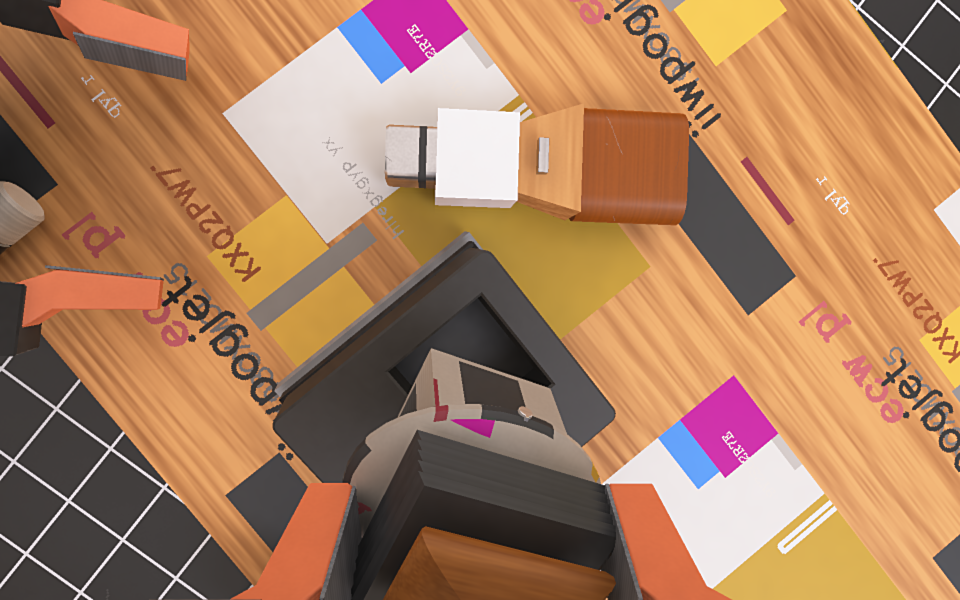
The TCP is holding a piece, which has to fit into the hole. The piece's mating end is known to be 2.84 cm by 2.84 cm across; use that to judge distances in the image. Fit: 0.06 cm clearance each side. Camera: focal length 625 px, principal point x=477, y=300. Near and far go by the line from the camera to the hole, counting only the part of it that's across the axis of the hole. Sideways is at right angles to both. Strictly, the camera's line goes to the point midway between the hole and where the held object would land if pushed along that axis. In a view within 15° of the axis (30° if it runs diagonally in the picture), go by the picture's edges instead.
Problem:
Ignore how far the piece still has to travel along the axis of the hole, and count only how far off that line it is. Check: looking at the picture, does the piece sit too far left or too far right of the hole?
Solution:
Too far left

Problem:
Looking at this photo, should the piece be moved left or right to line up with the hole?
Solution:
It should be moved right.

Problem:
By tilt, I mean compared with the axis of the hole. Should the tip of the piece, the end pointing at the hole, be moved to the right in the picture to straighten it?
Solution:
No

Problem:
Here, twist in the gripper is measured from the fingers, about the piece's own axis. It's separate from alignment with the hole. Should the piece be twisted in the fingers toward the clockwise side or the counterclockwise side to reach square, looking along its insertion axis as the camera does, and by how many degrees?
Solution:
the counterclockwise side, 25 degrees

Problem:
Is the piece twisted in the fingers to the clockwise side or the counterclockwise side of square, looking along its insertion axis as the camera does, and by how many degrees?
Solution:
the clockwise side, 25 degrees

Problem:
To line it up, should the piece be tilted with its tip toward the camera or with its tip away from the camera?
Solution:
Tilt it 17° with its tip away from the camera.

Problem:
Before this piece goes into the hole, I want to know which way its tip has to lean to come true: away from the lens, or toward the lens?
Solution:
Away from the lens

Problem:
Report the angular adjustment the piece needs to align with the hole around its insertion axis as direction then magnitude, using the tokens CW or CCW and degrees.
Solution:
CW 29

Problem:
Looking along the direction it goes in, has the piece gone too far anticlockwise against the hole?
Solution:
Yes

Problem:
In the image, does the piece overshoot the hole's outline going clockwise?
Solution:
No.

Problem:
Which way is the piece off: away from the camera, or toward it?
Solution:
away
